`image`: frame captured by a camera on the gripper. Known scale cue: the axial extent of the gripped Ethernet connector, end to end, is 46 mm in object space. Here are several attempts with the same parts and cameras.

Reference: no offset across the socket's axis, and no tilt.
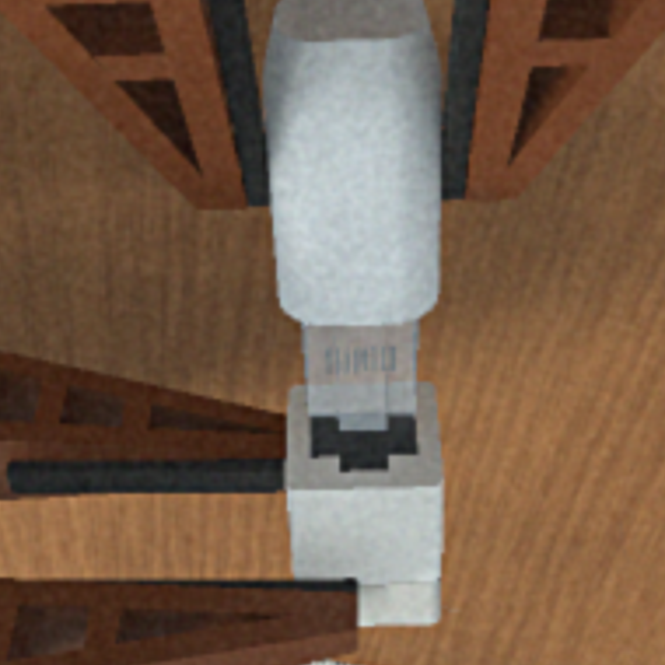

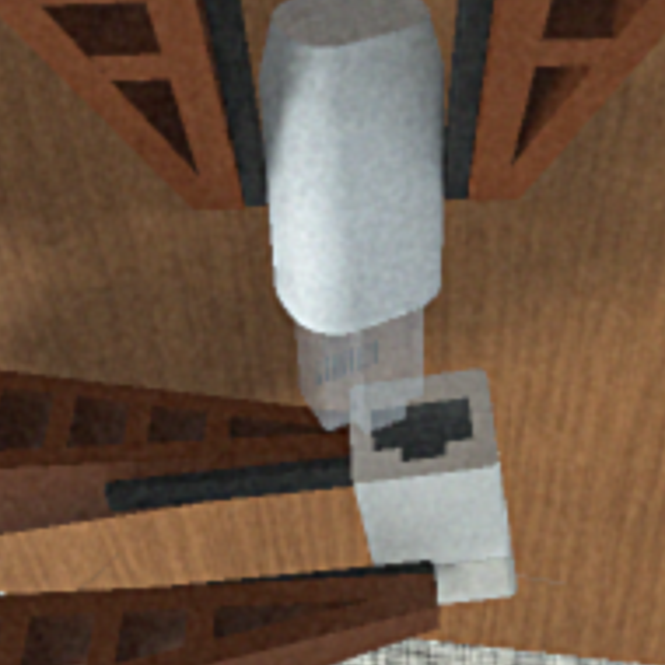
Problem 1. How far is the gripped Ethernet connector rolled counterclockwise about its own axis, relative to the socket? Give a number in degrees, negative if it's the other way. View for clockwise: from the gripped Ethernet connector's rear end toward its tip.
26.3

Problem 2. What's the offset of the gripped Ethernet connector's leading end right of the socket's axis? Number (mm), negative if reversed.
-6

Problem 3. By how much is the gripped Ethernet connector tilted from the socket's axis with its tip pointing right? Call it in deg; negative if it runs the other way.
-8.2

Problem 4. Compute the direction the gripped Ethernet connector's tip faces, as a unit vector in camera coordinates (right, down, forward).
[0.04, 0.78, 0.63]

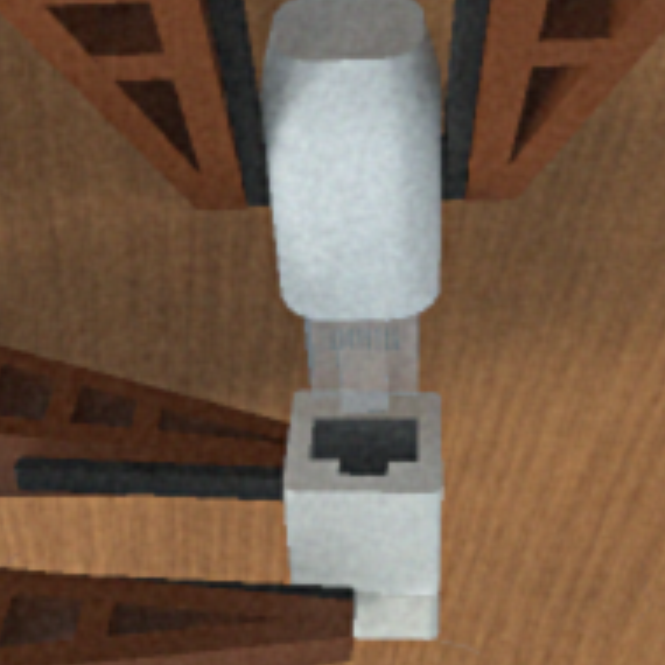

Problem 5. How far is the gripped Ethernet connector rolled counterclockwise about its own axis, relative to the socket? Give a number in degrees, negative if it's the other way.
2.2

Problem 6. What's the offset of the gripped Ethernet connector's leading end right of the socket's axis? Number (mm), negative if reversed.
0

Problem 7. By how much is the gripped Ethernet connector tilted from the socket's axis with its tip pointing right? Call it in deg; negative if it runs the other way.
0.9

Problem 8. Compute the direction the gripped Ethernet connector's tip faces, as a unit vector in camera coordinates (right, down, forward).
[0.05, 0.70, 0.71]
